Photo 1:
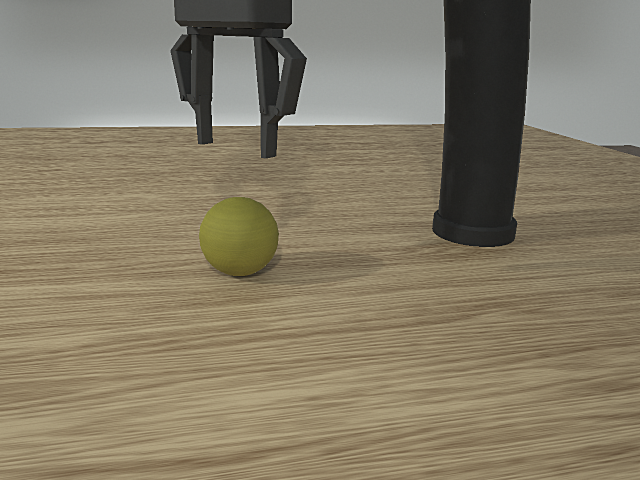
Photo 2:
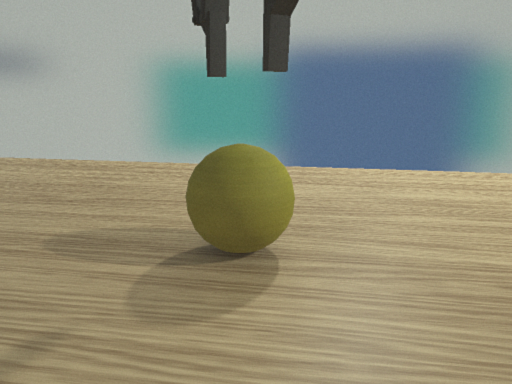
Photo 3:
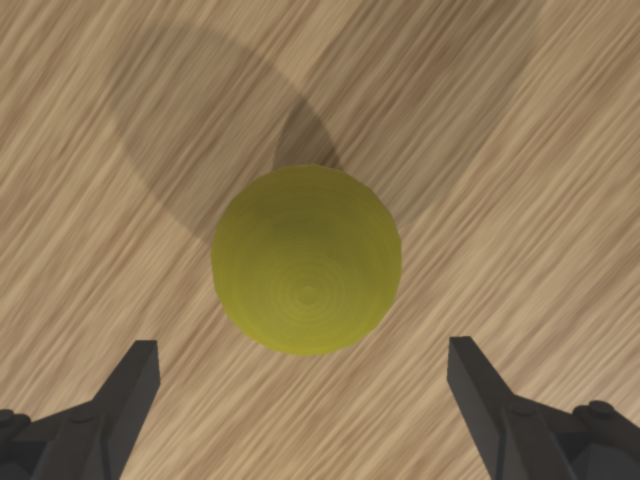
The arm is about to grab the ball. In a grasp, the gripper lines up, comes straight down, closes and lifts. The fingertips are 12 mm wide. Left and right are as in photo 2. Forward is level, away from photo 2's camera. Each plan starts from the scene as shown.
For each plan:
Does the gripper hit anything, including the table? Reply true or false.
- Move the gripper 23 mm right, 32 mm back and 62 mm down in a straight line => true
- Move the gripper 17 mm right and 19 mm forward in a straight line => false
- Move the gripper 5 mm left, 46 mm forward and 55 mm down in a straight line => true
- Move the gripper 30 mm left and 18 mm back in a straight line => false
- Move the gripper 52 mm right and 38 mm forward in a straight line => false
